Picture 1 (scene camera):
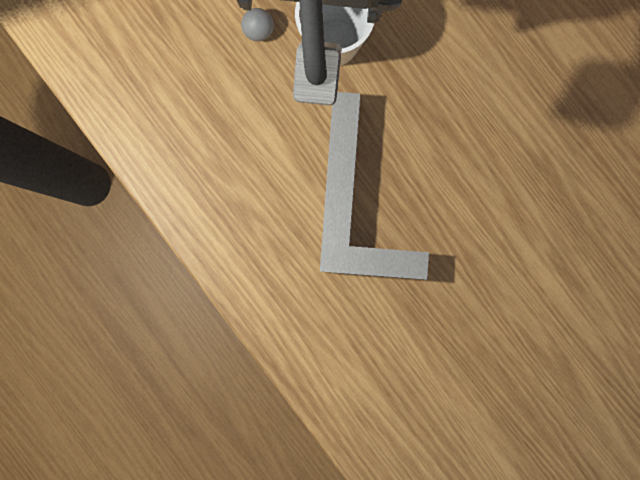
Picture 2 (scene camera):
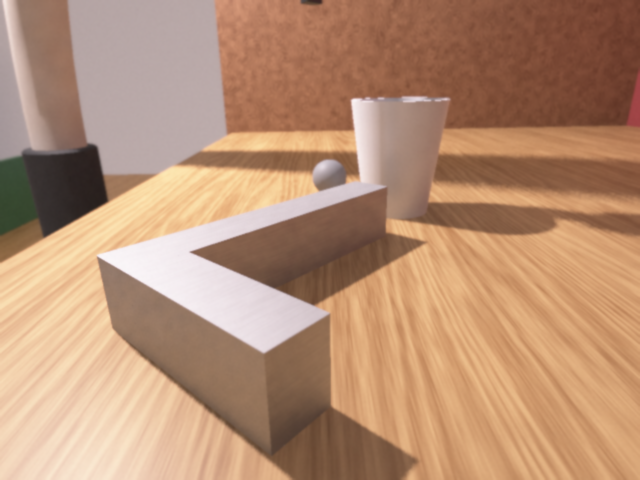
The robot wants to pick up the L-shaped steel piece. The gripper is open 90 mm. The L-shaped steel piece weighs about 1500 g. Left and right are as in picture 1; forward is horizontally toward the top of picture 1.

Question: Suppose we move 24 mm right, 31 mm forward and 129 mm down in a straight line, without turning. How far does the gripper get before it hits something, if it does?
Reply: About 120 mm
